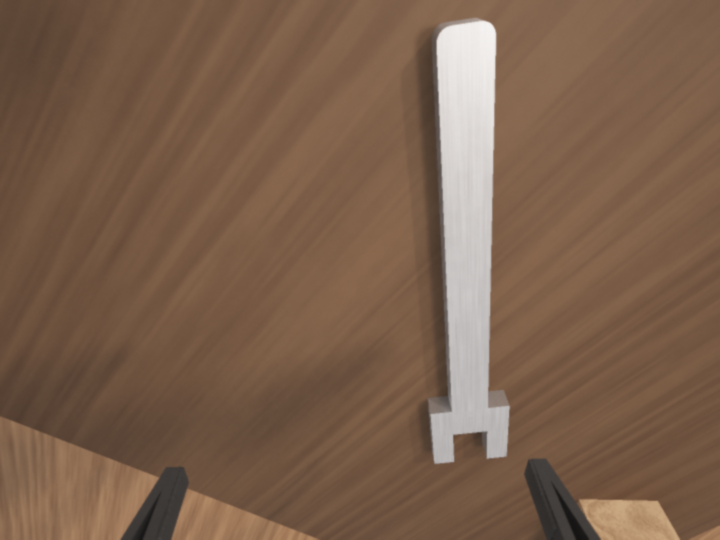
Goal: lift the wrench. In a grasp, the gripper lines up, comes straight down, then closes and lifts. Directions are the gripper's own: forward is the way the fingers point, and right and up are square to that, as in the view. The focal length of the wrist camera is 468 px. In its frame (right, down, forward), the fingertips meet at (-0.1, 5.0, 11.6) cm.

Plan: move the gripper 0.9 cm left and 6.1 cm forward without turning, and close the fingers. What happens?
A finger hits the wrench on the way in.

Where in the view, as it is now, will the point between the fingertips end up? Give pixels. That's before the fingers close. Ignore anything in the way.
(330, 317)

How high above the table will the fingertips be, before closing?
0.3 cm

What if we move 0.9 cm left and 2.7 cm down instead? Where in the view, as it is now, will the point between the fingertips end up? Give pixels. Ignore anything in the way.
(327, 530)

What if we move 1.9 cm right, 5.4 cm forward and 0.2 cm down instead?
(410, 332)

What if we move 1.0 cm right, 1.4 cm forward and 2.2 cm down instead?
(390, 471)

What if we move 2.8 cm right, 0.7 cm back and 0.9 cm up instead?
(479, 470)

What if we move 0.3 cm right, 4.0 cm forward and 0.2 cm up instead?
(364, 350)

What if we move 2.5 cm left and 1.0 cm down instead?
(262, 496)

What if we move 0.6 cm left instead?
(331, 470)
